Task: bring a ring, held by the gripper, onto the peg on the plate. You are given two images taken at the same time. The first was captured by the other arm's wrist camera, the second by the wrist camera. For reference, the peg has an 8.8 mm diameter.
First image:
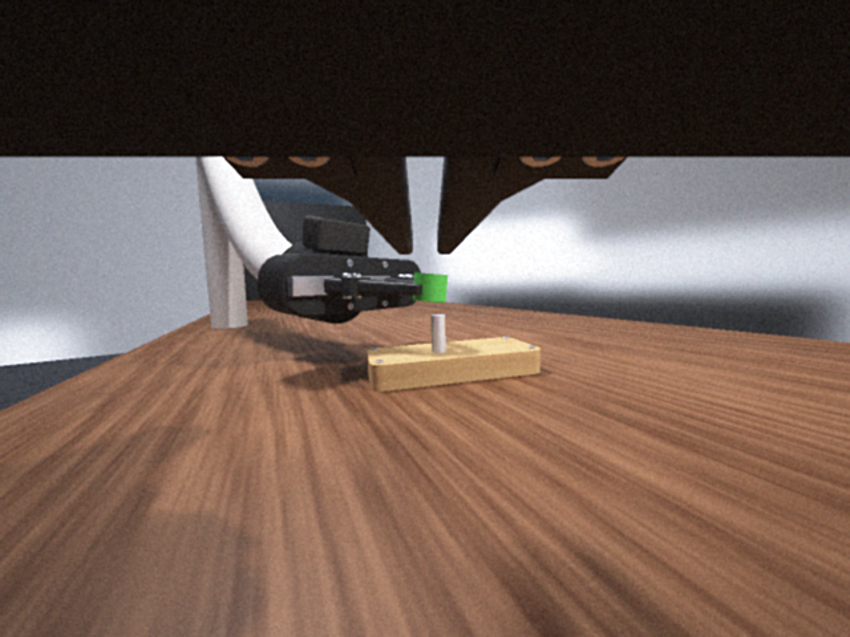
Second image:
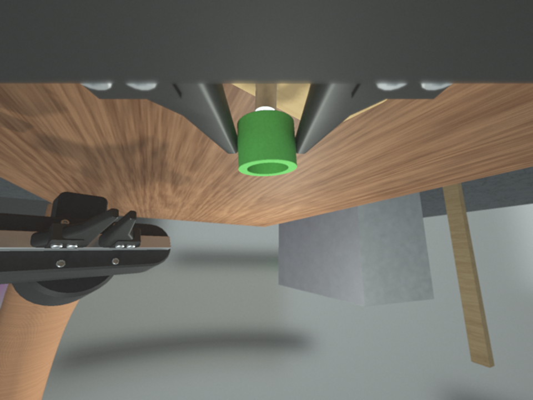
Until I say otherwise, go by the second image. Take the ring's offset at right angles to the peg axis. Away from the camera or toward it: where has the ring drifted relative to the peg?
Toward it
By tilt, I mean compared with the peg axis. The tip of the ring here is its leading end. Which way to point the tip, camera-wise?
Away from the camera.
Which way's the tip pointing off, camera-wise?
Toward the camera.
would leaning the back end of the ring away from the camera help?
no
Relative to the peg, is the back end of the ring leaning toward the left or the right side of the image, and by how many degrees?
Toward the right side, 4 degrees
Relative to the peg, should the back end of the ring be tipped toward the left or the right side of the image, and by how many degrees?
Toward the left side, 4 degrees
